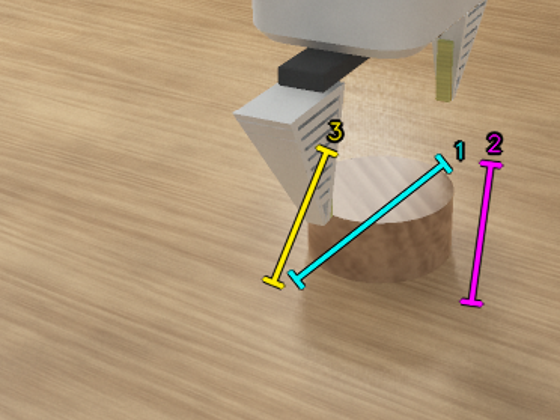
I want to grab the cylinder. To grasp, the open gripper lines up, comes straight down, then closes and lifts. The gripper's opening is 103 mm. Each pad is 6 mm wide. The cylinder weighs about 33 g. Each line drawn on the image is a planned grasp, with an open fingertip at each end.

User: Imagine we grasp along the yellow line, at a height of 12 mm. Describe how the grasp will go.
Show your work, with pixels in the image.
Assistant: Open fingertips: [273, 282] and [326, 151]
Way in: clear.
The fingers overlap it by 12 mm from their tips.
They meet a corner or a slope.
That's too steep for friction to hold.
Answer: It slips out as the fingers close.
